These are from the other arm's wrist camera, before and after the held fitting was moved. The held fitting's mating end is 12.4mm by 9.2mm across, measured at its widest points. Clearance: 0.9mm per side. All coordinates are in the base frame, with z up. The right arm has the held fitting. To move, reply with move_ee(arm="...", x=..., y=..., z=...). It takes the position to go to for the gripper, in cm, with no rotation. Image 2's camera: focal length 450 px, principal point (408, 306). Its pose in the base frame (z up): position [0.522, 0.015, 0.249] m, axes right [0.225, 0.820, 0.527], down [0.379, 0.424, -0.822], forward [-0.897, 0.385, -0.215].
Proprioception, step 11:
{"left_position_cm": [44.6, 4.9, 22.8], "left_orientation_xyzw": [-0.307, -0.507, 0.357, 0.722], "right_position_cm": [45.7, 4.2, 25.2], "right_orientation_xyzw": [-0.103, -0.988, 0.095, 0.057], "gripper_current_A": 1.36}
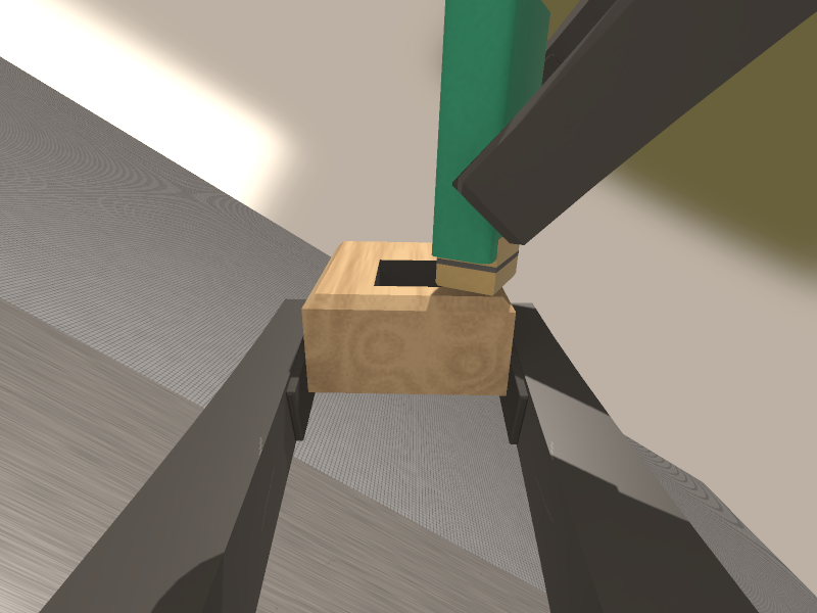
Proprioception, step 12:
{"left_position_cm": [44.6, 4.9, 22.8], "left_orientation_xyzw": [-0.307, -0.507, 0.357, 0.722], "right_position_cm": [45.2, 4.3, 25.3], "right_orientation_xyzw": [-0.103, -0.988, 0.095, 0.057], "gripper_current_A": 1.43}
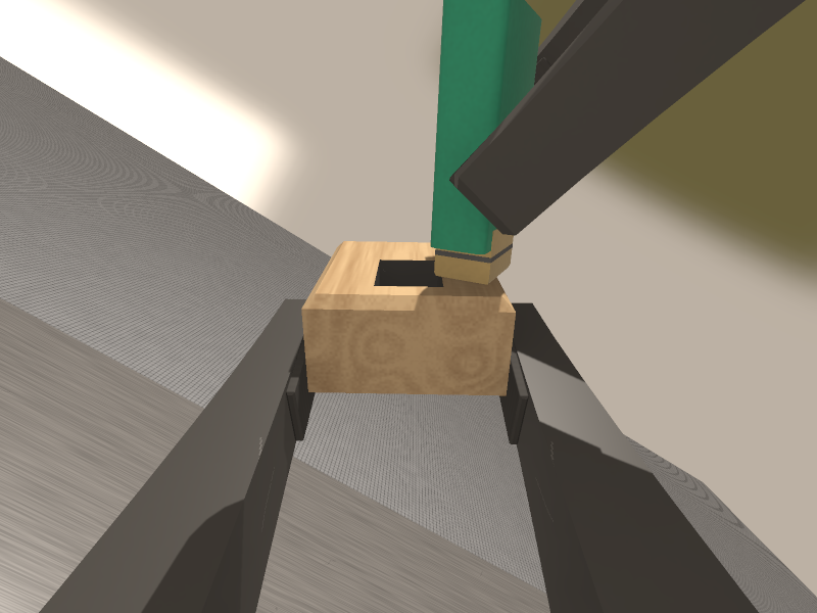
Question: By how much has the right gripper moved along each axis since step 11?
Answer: [-0.5, 0.1, 0.1]
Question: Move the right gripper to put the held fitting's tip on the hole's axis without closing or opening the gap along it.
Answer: move_ee(arm="right", x=44.9, y=3.4, z=24.7)
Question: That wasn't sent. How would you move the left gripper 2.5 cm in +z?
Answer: move_ee(arm="left", x=44.6, y=4.9, z=25.3)
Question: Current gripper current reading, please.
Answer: 1.43 A
